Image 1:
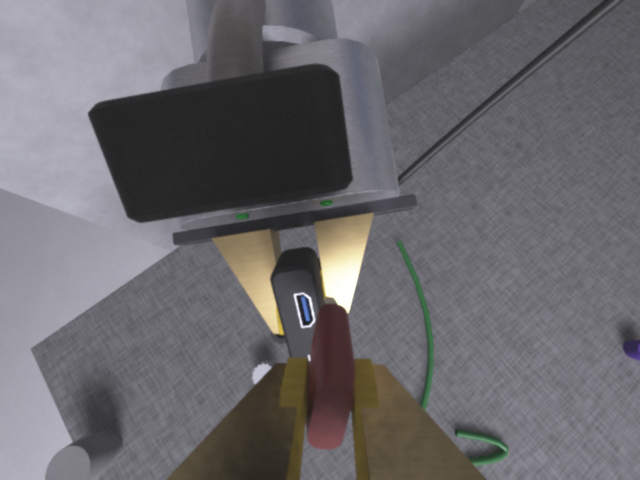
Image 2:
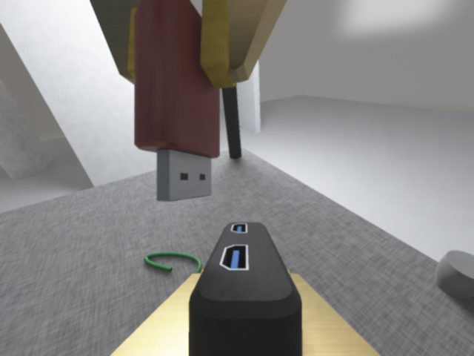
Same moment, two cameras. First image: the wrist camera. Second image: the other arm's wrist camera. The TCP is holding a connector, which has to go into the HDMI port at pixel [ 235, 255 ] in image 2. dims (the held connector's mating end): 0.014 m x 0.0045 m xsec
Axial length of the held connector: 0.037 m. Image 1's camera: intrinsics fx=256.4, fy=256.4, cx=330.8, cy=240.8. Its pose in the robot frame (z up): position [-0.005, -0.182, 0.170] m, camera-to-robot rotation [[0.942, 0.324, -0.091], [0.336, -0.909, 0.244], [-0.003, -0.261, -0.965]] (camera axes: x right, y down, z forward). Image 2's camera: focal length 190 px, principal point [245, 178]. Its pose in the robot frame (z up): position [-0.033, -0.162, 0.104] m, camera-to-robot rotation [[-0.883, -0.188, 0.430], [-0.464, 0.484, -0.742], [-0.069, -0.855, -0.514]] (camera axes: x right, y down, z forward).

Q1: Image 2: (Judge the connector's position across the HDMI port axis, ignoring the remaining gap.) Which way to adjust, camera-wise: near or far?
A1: Far.

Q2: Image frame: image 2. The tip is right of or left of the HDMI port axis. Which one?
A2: left

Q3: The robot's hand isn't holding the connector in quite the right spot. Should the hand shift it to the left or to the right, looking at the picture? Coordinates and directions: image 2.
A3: It should shift it to the right.

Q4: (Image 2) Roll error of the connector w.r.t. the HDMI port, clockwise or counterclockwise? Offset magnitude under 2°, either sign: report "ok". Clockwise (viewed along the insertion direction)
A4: clockwise
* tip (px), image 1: [328, 315]
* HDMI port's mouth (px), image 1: [305, 310]
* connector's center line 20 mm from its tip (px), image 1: [329, 358]
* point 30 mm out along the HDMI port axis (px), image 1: [296, 370]
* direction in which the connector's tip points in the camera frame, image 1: [-0.01, -0.28, 0.96]
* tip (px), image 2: [184, 197]
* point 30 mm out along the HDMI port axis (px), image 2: [235, 126]
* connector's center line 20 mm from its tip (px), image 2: [184, 100]
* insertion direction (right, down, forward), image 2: [0.00, 1.00, -0.04]
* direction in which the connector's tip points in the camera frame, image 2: [0.00, 1.00, -0.01]
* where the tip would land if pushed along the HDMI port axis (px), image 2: [183, 265]
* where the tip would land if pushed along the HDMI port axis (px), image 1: [328, 294]
